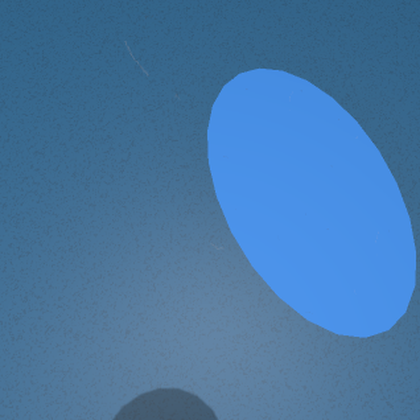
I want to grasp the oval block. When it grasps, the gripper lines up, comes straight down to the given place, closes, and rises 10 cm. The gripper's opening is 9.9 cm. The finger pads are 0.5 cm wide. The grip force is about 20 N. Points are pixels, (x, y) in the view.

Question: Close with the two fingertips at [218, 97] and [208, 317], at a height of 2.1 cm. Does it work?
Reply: No
